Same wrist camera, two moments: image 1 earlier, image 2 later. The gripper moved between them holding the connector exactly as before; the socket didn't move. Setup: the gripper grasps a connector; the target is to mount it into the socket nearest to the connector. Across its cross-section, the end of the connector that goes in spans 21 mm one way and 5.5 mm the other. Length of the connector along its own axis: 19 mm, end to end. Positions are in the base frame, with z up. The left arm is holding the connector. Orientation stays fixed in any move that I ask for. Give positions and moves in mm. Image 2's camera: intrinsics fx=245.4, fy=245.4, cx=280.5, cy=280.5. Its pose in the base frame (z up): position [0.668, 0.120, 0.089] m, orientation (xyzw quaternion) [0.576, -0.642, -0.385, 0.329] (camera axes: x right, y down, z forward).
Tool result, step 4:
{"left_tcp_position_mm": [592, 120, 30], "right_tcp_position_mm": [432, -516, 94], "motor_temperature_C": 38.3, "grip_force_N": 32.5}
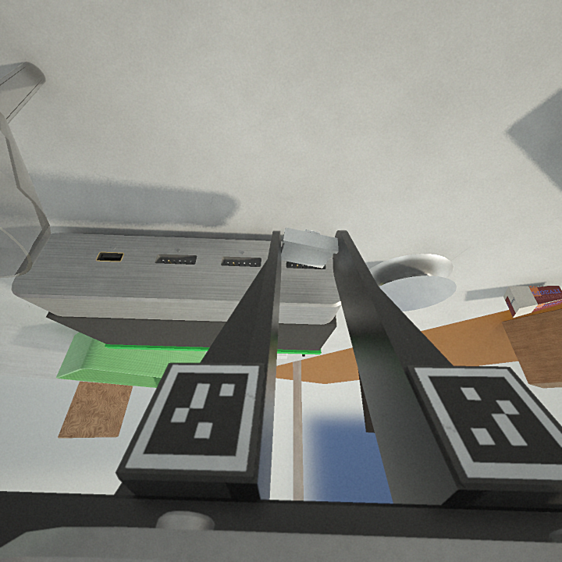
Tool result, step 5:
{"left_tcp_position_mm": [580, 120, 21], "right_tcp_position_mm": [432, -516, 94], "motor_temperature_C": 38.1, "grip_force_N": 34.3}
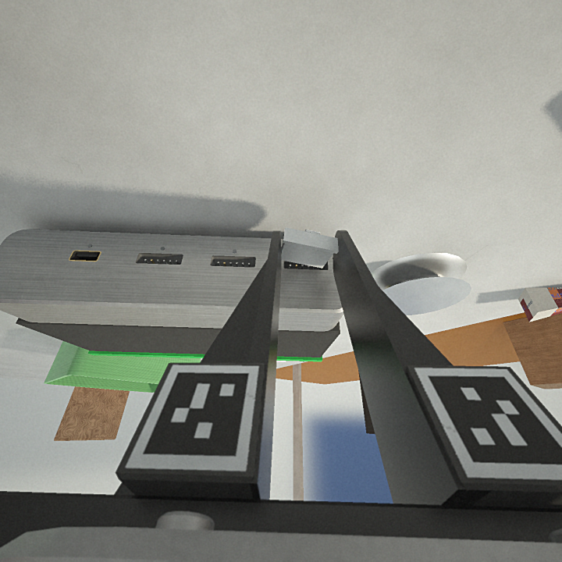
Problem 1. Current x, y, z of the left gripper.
[580, 120, 21]
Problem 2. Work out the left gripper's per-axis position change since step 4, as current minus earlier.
[-12, 0, -9]
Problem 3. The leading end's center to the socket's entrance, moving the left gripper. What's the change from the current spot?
[-5, -2, 0]
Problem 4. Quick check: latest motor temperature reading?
38.1 C
